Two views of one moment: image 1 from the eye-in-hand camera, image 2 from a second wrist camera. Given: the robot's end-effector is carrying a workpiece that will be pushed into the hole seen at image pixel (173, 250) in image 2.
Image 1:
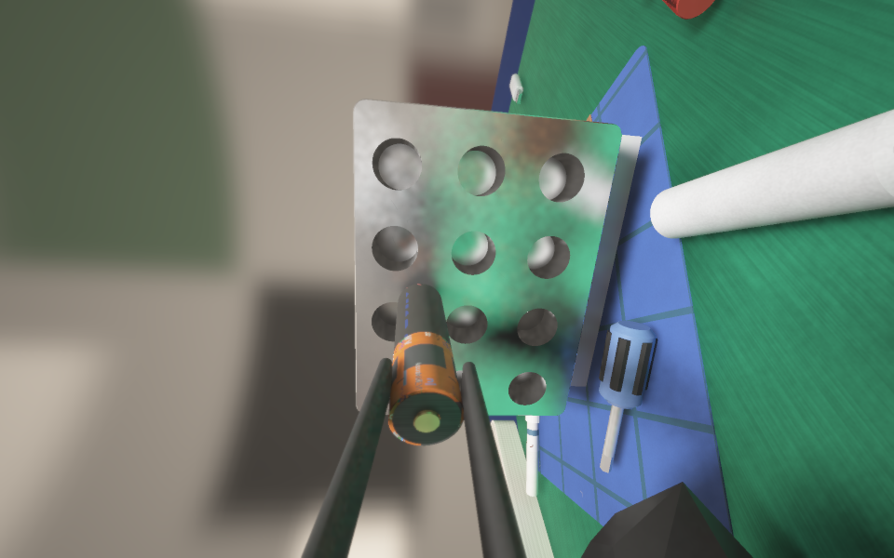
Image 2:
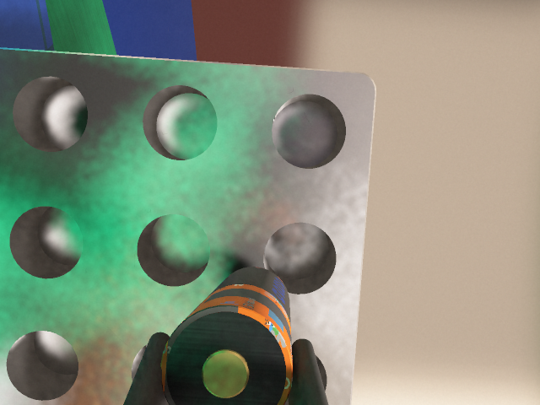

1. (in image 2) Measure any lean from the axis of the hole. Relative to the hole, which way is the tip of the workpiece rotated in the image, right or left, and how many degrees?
Right, 2 degrees
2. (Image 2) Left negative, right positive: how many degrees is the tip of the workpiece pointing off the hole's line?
2°
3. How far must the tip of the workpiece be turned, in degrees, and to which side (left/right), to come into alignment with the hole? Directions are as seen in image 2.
2 degrees, left
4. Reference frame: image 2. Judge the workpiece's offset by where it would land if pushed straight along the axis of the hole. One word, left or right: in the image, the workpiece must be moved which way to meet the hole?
left
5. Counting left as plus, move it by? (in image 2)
23 mm
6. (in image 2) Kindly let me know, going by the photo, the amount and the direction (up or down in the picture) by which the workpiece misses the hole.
Down, 14 mm
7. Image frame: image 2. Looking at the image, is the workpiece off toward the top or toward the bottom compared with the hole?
It's off toward the bottom of the image.
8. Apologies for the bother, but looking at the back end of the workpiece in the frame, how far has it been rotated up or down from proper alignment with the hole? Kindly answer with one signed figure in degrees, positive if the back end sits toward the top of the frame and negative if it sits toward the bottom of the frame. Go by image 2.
+7°
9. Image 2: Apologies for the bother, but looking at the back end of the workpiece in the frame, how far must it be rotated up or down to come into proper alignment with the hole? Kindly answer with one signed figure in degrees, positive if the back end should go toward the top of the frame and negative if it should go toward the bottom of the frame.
-7°
